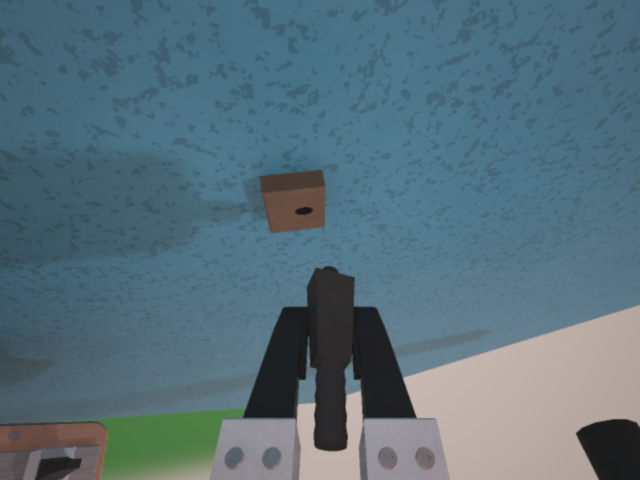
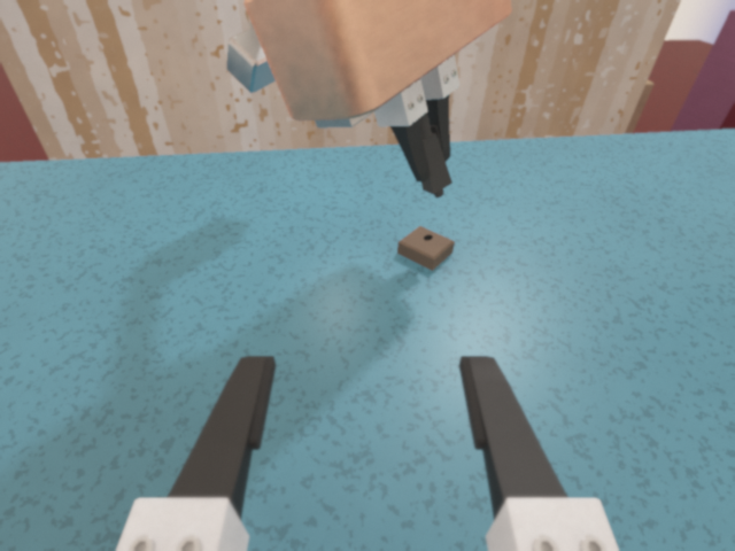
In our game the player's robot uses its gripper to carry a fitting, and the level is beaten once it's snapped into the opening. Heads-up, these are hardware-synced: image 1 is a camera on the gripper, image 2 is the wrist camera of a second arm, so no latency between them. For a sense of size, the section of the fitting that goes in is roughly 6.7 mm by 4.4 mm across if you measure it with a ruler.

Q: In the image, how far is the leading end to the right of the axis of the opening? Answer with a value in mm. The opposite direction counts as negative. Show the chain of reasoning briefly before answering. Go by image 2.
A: Leading end at (439, 195), opening at (428, 237)
Gap along the axis ≈ 28.4 mm
Pushed straight in, it lands at (434, 233)
Its miss has a component of 5.2 px to the right
Scale that way ≈ 1.53 px/mm
Offset = 5.2 / 1.53 = 3.4 mm
=> +3.4

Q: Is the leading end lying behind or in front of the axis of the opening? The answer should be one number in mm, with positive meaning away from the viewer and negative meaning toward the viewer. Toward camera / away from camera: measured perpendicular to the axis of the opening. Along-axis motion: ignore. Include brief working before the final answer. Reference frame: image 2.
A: Image 2: leading end at (439, 195), opening at (428, 237)
Image 1: leading end at (330, 269), opening at (304, 211)
Let g be the gap along the axis, d the offset away from image 2's camera, and s the offset to the right in image 2
s ≈ 3.4 mm
In image 2 it looks 26.4 mm out along the axis: 0.82 g + 0.57 d = 26.4
In image 1 it looks 6.5 mm across the axis (right is positive): 0.91 d + 0.43 s = 6.5
Solving: g = 28.3 mm, d = 5.5 mm
=> +5.5

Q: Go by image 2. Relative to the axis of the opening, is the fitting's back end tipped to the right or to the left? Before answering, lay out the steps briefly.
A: Leading end at (439, 195)
30 mm back along its center line: (428, 150)
If it were straight, that would be at (446, 149)
The difference has a component of 17.8 px to the left
At about 1.75 px/mm, that's 17.8 / 1.75 = 10.2 mm
Its back end leans asin(10.2 / 30) = 20° that way, so its leading end points to the right
=> left

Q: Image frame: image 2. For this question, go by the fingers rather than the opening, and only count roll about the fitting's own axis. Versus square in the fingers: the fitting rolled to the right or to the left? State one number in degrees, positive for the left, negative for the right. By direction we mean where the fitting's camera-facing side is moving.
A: +20

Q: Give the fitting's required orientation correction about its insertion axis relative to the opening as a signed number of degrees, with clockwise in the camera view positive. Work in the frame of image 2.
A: -20°

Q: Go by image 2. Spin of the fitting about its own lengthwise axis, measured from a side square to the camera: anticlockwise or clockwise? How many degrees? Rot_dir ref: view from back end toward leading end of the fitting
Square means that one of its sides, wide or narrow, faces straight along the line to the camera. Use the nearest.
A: Hard to tell from this view: somewhere between 3° clockwise and 43° anticlockwise. I'd look again from closer, or from another side.
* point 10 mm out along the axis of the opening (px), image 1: (307, 230)
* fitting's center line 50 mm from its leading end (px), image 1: (330, 405)
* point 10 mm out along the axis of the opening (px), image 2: (429, 224)
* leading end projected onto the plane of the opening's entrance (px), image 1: (319, 209)

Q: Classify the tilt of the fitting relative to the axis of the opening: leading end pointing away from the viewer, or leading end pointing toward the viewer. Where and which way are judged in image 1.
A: away

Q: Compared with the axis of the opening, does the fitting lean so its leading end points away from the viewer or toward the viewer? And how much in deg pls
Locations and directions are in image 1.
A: away, 18°
